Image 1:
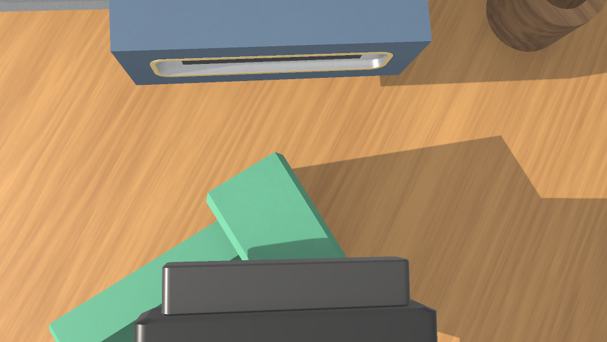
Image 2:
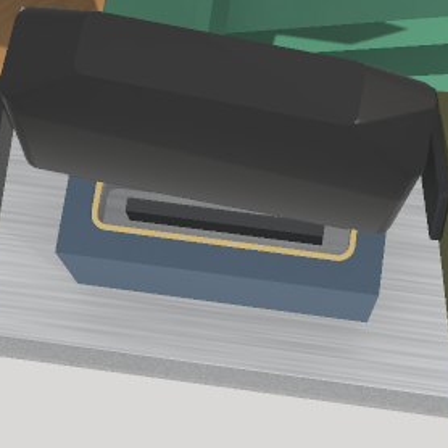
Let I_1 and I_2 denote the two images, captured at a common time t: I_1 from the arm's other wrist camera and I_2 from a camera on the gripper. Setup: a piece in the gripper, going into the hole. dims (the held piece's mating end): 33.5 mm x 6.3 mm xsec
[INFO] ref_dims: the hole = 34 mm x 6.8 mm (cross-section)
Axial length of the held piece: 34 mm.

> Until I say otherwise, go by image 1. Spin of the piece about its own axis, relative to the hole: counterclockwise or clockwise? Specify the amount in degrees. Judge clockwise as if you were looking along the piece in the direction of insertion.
Clockwise, 3°
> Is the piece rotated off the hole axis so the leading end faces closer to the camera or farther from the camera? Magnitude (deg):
Closer, 1°
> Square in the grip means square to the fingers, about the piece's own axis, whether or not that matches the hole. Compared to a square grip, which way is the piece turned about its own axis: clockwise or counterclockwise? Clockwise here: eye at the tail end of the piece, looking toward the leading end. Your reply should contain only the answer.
Clockwise
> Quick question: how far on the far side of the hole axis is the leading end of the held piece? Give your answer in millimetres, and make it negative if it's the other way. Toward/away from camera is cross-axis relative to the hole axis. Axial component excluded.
-2.7
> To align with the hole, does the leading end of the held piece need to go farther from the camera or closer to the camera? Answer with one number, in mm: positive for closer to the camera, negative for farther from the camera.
-2.7
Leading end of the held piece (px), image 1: (288, 260)
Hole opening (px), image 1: (273, 64)
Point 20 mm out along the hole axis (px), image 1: (282, 198)
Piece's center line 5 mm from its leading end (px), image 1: (288, 297)
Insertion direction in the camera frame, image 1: [-0.07, -0.99, 0.11]
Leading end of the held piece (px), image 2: (213, 176)
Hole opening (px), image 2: (224, 215)
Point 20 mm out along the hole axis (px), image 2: (219, 175)
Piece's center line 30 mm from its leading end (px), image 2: (219, 82)
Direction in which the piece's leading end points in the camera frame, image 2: [-0.05, 0.28, 0.96]
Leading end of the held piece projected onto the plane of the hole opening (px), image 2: (222, 234)
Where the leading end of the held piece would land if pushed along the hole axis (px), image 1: (274, 58)
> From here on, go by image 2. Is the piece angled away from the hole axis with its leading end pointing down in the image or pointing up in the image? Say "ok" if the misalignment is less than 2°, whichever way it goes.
ok
